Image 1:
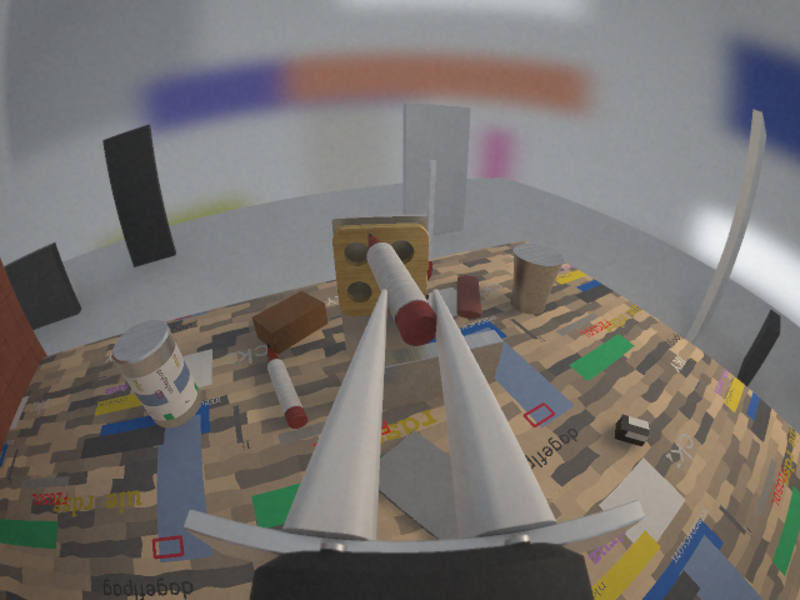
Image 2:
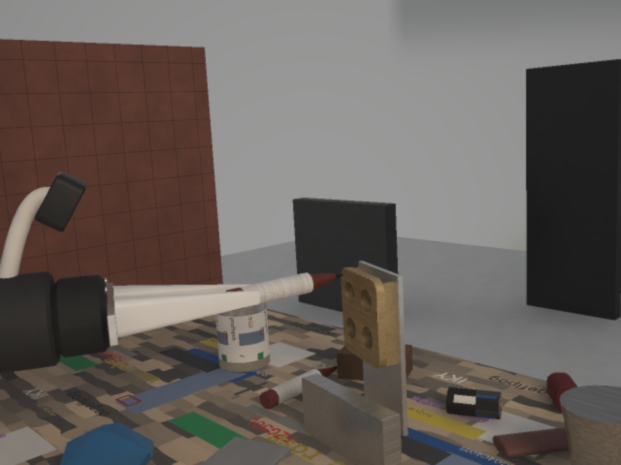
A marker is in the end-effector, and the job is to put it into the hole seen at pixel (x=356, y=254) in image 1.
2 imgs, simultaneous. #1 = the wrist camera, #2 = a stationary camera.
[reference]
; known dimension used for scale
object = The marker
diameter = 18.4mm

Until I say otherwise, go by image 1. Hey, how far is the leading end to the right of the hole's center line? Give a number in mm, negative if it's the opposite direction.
8.5
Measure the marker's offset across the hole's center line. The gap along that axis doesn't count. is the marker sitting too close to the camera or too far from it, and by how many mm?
too close to the camera, 22.0 mm
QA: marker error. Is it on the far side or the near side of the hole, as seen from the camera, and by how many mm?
Near side, 22.0 mm
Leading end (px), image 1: (369, 234)
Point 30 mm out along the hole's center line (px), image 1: (355, 271)
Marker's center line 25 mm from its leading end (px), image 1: (376, 247)
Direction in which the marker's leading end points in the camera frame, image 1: [-0.28, -0.53, 0.80]
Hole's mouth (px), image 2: (349, 292)
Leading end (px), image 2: (342, 274)
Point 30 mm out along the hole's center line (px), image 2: (320, 296)
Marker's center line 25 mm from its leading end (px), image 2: (320, 279)
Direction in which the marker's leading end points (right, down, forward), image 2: [0.83, -0.15, 0.53]
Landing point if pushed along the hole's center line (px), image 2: (353, 273)
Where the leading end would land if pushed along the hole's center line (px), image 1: (369, 229)
